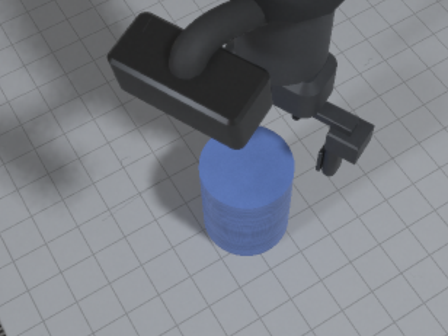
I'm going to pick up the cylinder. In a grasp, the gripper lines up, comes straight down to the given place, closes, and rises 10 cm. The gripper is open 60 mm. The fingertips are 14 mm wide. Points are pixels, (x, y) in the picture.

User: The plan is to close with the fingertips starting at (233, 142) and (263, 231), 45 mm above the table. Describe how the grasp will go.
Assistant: It's held firmly, and lifts cleanly.
